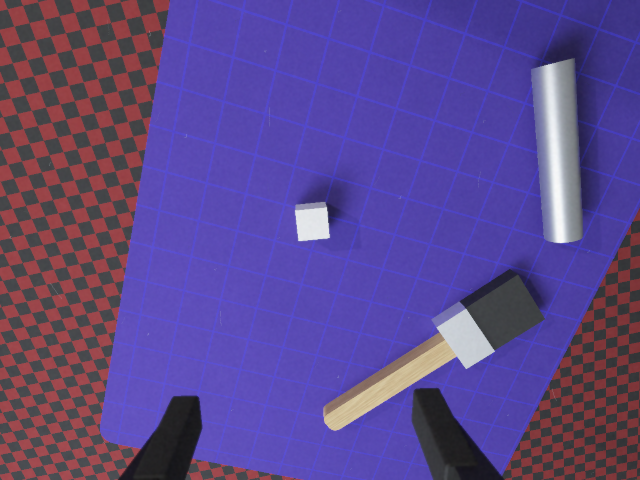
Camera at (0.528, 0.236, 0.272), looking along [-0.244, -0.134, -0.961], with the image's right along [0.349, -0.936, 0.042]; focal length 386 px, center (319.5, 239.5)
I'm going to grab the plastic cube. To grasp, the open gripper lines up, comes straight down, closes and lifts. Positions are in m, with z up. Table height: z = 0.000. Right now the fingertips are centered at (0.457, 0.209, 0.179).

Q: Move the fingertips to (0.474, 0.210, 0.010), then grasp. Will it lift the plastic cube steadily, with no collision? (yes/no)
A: yes

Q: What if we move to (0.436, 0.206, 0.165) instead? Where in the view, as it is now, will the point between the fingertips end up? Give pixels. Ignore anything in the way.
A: (293, 432)

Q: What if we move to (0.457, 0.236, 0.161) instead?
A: (228, 347)

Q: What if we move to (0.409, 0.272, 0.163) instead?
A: (78, 438)
